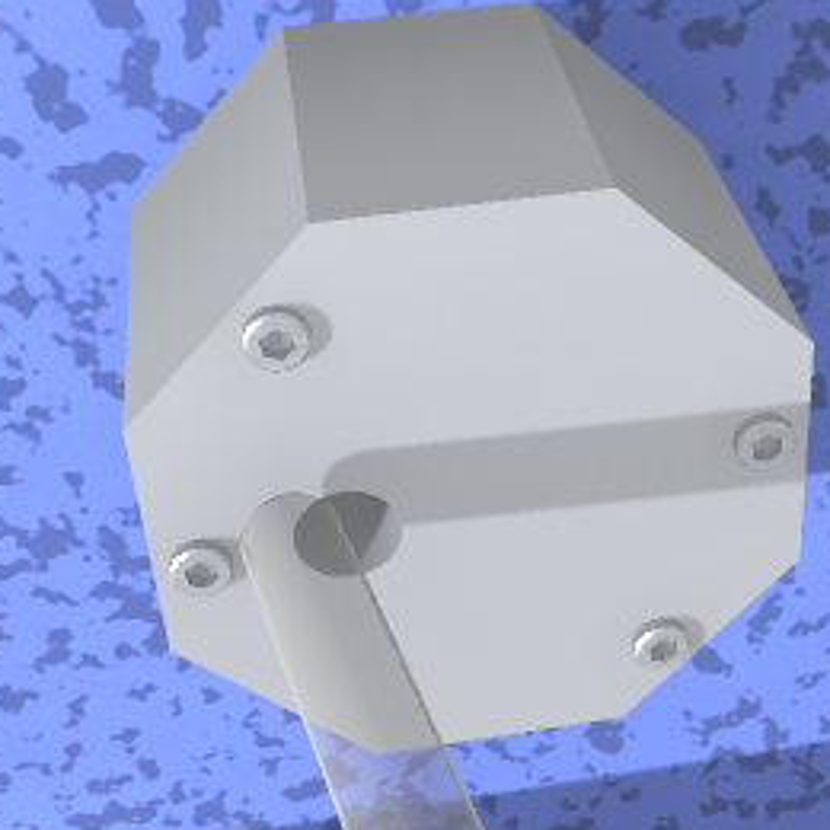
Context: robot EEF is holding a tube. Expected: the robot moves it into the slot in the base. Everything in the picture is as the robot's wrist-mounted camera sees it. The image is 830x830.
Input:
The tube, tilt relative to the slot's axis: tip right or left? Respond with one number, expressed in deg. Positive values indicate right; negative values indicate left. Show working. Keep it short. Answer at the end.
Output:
Tip at (288, 532)
30 mm back along its center line: (371, 730)
If it were straight, that would be at (308, 756)
The difference has a component of 65.9 px right
At about 12.15 px/mm, that's 65.9 / 12.15 = 5.4 mm
Its back end leans asin(5.4 / 30) = 10° that way, so its tip points left
So: -10
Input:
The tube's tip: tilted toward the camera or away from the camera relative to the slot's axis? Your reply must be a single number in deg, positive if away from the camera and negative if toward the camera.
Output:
3
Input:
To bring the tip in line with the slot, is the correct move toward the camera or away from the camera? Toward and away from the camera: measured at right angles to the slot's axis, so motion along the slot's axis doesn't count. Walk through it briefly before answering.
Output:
Tip at (288, 532), slot at (347, 534)
Gap along the axis ≈ 5.5 mm
Pushed straight in, it lands at (285, 497)
Its miss has a component of 44.4 px toward the camera
Scale that way ≈ 7.82 px/mm
Offset = 44.4 / 7.82 = 5.7 mm
So: Away
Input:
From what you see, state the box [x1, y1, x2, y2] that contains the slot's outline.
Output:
[293, 491, 401, 576]
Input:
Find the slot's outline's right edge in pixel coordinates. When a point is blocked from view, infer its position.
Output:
(401, 528)
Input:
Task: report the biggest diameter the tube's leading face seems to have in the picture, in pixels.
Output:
93 px
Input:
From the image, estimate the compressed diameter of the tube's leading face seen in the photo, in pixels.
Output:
73 px
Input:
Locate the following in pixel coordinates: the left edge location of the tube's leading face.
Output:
(243, 542)
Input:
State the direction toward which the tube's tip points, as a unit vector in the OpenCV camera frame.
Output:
[-0.35, -0.49, 0.80]
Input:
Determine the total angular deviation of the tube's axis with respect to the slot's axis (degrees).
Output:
11 deg
